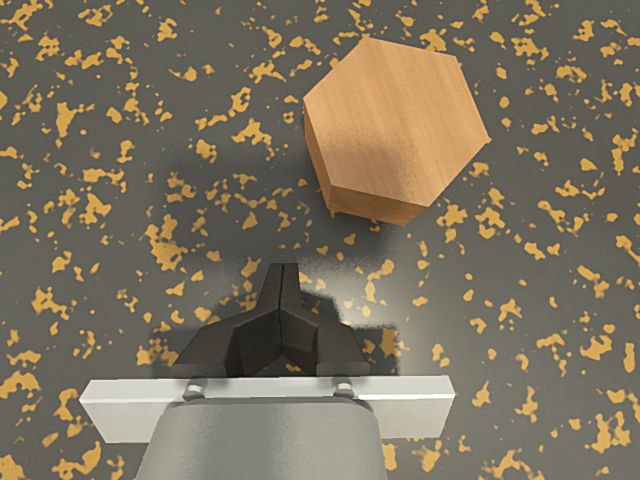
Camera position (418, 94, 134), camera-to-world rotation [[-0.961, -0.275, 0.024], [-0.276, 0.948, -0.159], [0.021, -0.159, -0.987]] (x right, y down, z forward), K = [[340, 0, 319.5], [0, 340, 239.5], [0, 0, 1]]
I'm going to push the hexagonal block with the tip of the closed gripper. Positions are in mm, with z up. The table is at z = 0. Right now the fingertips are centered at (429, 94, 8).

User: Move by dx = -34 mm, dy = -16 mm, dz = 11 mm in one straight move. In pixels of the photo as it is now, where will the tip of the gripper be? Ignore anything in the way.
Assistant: (391, 267)

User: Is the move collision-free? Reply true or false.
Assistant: true

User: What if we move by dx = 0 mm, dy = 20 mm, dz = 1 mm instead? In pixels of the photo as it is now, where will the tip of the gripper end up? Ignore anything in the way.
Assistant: (268, 342)

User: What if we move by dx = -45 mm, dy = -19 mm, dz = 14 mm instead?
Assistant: (428, 267)

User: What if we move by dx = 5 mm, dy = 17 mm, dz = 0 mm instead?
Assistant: (257, 330)

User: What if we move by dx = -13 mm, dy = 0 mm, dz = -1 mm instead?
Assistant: (318, 297)

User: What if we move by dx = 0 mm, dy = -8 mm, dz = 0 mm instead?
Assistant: (291, 267)
